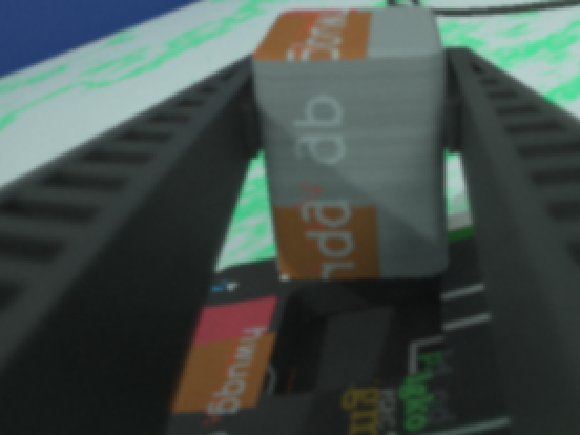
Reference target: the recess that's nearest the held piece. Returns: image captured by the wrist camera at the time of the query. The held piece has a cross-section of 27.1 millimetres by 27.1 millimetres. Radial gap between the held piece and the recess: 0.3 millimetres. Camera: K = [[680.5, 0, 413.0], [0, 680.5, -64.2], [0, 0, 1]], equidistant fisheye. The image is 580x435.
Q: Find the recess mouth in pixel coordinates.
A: x=356, y=324
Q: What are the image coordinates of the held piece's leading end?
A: x=364, y=236
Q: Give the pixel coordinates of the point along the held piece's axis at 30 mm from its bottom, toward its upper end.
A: x=353, y=75
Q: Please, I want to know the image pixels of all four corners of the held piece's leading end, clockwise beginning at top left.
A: x=300, y=202, x=433, y=198, x=443, y=275, x=281, y=279
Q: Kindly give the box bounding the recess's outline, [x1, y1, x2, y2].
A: [258, 255, 445, 398]
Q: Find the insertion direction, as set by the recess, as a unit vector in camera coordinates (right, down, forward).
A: [0.31, 0.94, 0.14]
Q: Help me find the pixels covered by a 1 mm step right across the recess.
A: 6.4
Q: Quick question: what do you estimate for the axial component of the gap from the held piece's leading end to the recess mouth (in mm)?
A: 5.8 mm
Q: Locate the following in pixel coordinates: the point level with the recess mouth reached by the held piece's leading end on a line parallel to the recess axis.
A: x=375, y=262
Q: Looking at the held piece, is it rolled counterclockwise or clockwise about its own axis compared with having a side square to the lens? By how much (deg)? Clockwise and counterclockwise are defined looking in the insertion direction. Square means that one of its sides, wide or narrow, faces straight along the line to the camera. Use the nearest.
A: clockwise, 4°
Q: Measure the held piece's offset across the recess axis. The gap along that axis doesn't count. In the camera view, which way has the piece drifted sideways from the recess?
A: To the right
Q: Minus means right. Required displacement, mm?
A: 7.4 mm
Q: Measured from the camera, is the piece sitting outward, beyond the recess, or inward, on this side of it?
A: Outward
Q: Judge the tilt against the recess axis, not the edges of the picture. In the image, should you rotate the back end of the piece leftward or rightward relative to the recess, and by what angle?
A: Leftward, 15°
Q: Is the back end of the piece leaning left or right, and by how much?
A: Right, 15°
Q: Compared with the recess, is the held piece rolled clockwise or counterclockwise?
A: counterclockwise
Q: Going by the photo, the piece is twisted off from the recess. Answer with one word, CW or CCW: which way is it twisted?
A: CCW
